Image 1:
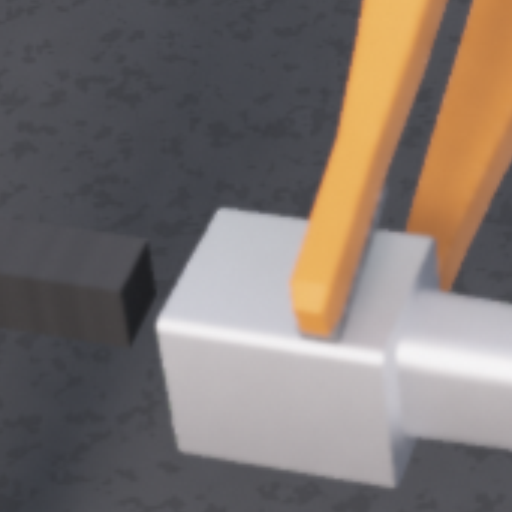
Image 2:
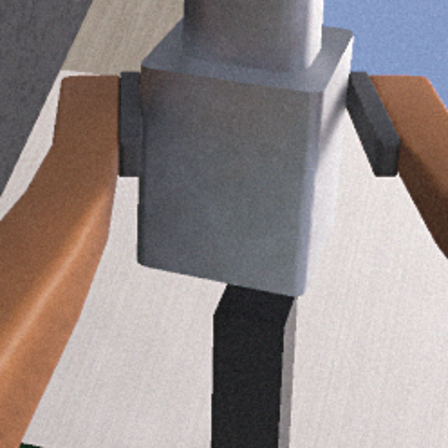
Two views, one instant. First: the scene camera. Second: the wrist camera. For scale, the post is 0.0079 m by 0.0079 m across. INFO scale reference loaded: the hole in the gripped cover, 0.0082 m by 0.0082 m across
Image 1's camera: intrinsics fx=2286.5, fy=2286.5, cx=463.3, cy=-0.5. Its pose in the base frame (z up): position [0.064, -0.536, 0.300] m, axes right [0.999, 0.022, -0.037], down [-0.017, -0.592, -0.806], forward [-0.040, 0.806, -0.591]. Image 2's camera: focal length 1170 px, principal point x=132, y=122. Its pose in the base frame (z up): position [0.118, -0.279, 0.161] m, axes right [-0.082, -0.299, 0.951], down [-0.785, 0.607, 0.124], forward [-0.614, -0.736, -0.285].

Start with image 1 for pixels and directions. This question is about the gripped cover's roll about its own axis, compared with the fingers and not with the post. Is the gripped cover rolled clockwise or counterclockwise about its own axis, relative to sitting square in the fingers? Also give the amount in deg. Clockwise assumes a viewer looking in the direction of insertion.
Clockwise, 19 degrees

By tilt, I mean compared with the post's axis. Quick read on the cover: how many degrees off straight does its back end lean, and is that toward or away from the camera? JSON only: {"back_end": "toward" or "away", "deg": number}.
{"back_end": "toward", "deg": 2}

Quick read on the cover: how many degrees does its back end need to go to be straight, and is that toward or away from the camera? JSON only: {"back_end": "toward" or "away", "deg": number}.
{"back_end": "away", "deg": 2}

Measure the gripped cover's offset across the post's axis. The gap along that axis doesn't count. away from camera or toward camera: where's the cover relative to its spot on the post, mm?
away from camera, 1.0 mm

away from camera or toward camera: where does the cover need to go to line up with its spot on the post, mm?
toward camera, 1.0 mm

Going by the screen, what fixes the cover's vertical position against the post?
Bring it higher
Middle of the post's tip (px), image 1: x=138, y=293
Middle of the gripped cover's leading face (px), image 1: x=199, y=328
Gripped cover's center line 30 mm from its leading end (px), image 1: x=485, y=372
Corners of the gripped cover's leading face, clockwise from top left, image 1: x=220, y=201, x=240, y=334, x=178, y=457, x=153, y=322
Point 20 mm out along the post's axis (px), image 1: x=327, y=321
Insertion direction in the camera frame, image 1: [-0.97, -0.11, 0.22]
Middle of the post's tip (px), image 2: x=256, y=300
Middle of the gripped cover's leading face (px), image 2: x=238, y=240
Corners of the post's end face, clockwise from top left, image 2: x=230, y=276, x=298, y=287, x=284, y=327, x=213, y=314
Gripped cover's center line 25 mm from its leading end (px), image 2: x=252, y=27
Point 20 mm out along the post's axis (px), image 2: x=262, y=140
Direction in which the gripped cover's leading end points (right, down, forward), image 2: [-0.02, 0.91, 0.42]
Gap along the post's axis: 6.7 mm
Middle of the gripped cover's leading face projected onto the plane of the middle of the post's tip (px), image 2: x=237, y=291
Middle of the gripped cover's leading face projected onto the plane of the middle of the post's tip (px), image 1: x=137, y=319
